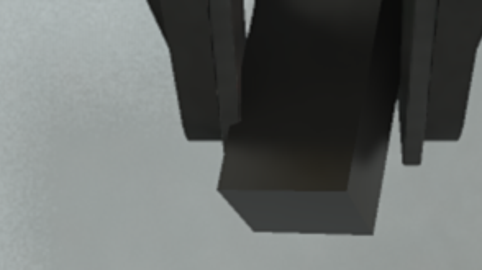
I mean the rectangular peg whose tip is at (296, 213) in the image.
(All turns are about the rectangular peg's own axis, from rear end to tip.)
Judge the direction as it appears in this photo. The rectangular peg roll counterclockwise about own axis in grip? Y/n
Yes

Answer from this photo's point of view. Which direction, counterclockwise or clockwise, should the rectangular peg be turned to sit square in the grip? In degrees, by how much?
Clockwise, 18 degrees
